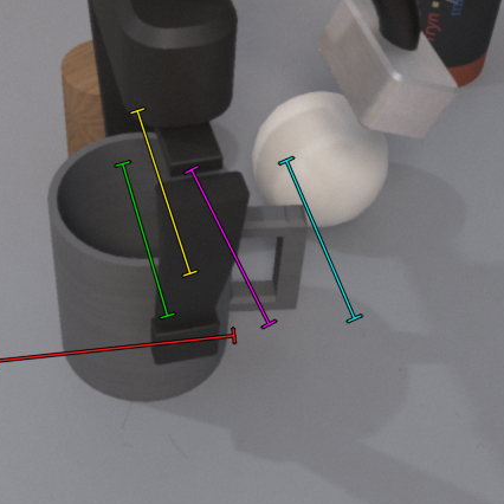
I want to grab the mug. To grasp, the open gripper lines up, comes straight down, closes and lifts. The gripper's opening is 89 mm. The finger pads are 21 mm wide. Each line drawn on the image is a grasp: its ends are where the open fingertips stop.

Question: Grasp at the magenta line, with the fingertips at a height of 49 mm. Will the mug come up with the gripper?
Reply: Yes
